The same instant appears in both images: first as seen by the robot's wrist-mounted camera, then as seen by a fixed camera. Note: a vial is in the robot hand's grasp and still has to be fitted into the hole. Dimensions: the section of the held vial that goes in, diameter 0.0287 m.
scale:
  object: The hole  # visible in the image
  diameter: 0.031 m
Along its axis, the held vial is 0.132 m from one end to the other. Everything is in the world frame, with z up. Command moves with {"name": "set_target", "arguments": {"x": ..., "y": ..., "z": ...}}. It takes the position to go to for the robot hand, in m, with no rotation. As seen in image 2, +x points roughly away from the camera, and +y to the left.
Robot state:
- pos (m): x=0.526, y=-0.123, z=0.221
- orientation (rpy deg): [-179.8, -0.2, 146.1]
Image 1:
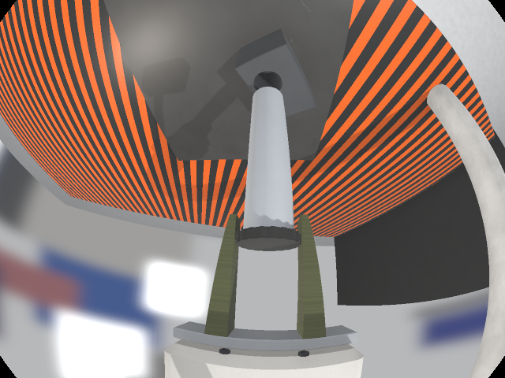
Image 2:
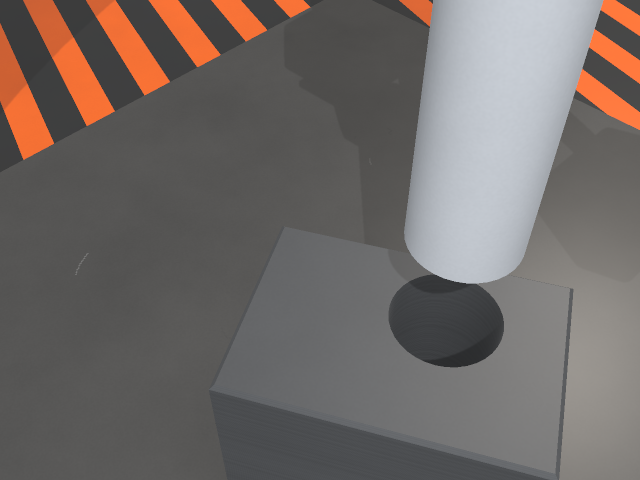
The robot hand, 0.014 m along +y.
{"name": "set_target", "arguments": {"x": 0.526, "y": -0.109, "z": 0.221}}
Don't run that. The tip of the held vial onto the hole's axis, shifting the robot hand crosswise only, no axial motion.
{"name": "set_target", "arguments": {"x": 0.526, "y": -0.123, "z": 0.221}}
